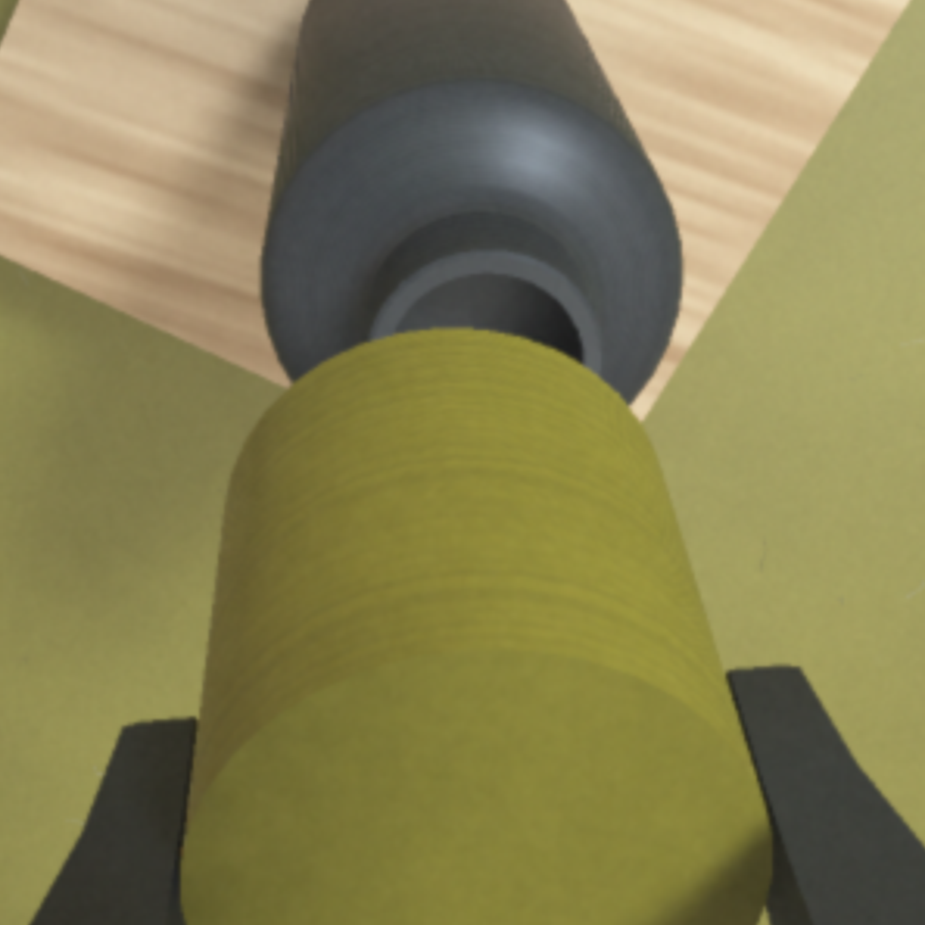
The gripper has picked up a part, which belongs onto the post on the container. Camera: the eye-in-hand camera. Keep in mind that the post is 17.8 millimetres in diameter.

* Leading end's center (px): [447, 525]
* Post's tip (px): [485, 366]
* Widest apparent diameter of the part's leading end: 441 px
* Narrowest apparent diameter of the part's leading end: 371 px
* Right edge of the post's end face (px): [605, 351]
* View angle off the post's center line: 23 degrees
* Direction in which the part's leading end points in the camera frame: [-0.07, -0.51, 0.86]
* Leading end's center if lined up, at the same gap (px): [527, 632]
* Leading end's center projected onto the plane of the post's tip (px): [425, 281]
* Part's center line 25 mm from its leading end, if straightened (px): [472, 823]

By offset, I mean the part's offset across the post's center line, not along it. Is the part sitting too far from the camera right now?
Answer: No

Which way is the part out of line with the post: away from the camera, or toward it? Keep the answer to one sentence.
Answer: It is out of line toward the camera.

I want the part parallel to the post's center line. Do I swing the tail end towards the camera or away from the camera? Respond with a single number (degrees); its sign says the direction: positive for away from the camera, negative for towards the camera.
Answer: -4

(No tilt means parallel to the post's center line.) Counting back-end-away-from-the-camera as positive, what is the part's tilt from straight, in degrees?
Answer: 4 degrees
